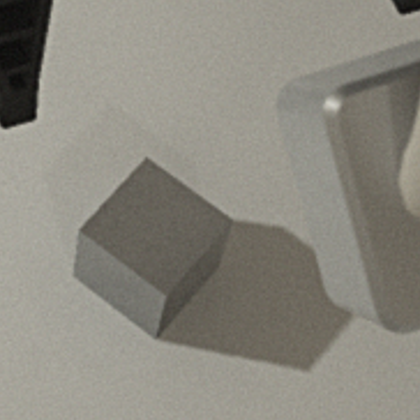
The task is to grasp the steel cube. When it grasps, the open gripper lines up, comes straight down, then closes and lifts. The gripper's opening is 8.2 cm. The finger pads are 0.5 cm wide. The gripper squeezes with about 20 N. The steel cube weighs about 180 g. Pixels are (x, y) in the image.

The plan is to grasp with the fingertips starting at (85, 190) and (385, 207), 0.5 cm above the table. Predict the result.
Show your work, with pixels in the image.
Way in: clear.
The fingers overlap it by 2.3 cm from their tips.
They only catch its edge, so the first finger pushes it aside.
Answer: A finger catches its edge, and pushes it aside.
